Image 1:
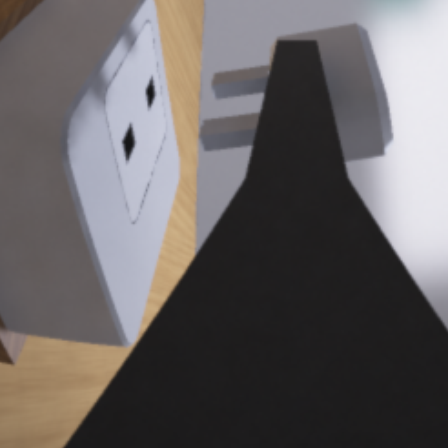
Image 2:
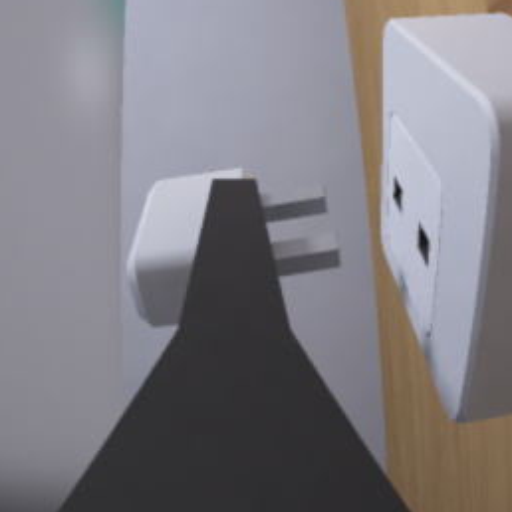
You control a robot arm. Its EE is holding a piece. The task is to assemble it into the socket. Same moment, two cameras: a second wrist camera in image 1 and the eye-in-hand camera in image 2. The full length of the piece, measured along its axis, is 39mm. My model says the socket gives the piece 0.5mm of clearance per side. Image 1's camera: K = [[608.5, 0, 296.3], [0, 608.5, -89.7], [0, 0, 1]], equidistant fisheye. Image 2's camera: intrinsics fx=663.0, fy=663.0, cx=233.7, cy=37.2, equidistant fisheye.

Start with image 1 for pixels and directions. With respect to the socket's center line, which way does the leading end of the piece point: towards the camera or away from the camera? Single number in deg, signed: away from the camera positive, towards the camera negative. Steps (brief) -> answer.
If it were straight, the piece would be seen about 80° from end-on
It's seen about 77° from end-on
Its rear end leans 80 - 77 = 3° towards the camera, so its leading end points away from the camera
=> 3
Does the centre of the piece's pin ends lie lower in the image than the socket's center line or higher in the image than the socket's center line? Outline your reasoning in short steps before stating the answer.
Leading end at (208, 109), socket at (140, 116)
Gap along the axis ≈ 15.4 mm
Pushed straight in, it lands at (142, 109)
Its miss has a component of 6.3 px up in the image
Scale that way ≈ 4.34 px/mm
Offset = 6.3 / 4.34 = 1.5 mm
=> higher
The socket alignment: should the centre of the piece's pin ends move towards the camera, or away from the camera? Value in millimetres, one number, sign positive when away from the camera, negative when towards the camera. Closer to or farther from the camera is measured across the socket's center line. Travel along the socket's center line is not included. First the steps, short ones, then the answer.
Image 1: leading end at (208, 109), socket at (140, 116)
Image 2: leading end at (332, 221), socket at (409, 217)
Let g be the gap along the axis, d the offset away from image 1's camera, and s the offset downward in image 1
s ≈ -1.4 mm
In image 1 it looks 15.2 mm out along the axis: 0.96 g + 0.27 d = 15.2
In image 2 it looks -0.6 mm across the axis (down is positive): -0.86 d - 0.51 s = -0.6
Solving: g = 15.4 mm, d = 1.5 mm
=> -1.5
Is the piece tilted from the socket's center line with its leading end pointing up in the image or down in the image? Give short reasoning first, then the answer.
Leading end at (208, 109)
30 mm back along its center line: (340, 88)
If it were straight, that would be at (342, 103)
The difference has a component of 14.8 px up in the image
At about 4.46 px/mm, that's 14.8 / 4.46 = 3.3 mm
Its rear end leans asin(3.3 / 30) = 6° that way, so its leading end points down in the image
=> down
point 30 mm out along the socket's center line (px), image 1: (273, 113)
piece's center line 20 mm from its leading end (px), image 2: (234, 237)
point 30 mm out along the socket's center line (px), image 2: (260, 228)
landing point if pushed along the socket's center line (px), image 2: (407, 215)
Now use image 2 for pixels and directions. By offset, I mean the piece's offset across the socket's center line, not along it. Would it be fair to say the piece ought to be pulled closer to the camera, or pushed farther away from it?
pulled
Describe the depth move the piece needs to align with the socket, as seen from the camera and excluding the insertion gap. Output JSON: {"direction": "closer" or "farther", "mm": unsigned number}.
{"direction": "closer", "mm": 2.0}
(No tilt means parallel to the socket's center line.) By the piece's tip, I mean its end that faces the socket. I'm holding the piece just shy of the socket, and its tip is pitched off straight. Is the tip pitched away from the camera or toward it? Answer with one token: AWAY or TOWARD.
TOWARD
